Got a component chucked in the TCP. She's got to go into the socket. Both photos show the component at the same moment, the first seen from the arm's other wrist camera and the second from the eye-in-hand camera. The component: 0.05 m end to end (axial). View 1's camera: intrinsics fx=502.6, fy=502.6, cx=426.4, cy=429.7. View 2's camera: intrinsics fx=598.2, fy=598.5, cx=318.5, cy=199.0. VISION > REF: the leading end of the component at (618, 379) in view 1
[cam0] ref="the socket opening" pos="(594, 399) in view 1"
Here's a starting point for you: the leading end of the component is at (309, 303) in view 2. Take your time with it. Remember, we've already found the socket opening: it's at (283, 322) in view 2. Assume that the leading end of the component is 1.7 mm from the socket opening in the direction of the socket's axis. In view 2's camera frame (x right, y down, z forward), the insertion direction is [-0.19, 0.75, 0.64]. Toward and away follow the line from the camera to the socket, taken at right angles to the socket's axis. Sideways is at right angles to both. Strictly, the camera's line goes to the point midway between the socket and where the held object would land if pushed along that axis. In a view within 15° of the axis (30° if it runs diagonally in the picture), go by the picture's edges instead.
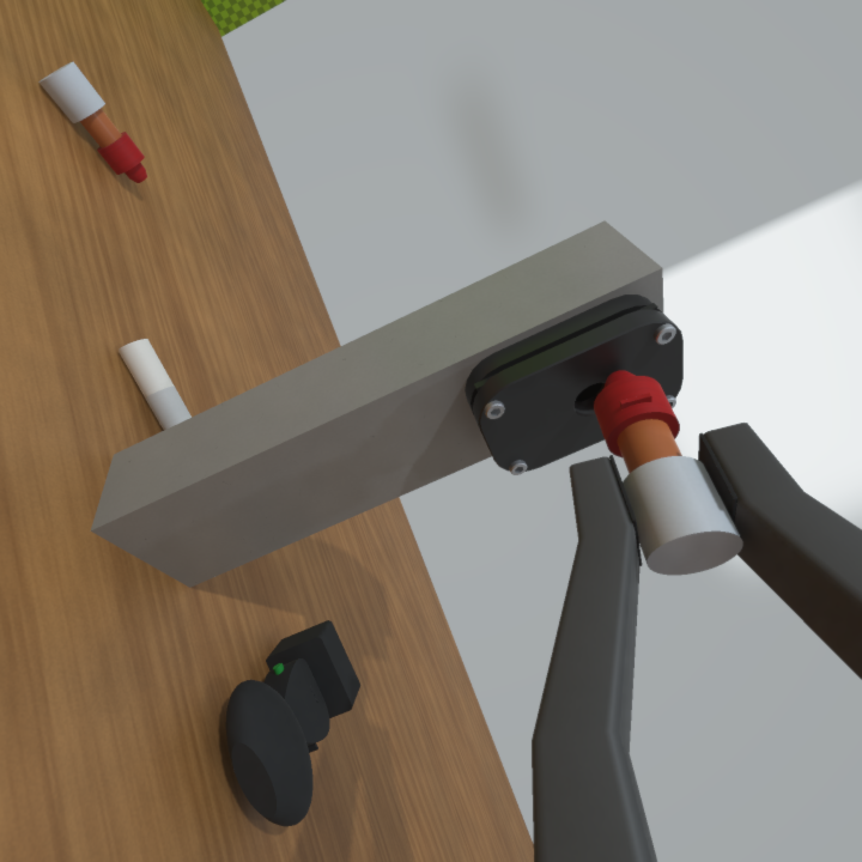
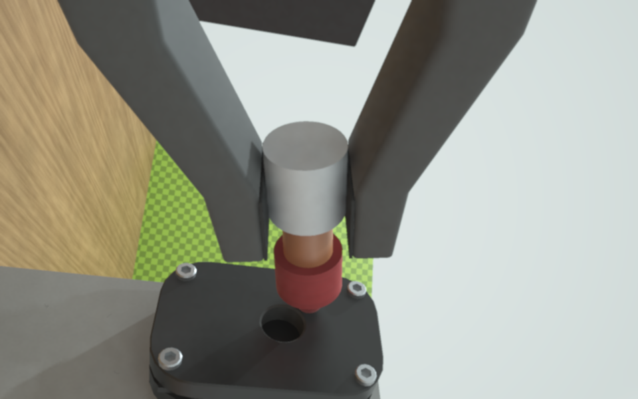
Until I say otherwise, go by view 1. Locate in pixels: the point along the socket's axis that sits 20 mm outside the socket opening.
(631, 452)
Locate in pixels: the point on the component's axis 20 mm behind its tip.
(643, 437)
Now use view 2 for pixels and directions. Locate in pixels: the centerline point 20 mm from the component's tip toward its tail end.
(308, 248)
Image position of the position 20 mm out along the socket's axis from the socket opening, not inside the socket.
(296, 268)
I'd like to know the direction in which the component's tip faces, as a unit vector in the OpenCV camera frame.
[0.01, 0.76, 0.65]
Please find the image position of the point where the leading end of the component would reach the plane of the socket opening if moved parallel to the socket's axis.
(308, 307)
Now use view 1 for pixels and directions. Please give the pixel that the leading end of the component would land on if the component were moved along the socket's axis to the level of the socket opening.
(615, 375)
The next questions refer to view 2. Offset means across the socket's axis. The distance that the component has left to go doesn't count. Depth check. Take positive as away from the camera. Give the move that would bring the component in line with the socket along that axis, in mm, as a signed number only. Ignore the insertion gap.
-7
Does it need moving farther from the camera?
No.
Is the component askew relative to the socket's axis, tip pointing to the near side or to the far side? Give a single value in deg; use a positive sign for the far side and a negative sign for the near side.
2.2
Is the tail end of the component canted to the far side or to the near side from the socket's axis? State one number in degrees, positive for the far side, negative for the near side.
-2.2
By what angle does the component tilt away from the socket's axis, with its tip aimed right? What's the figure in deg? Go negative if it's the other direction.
11.2
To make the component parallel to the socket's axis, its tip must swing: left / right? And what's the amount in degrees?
11.2° left
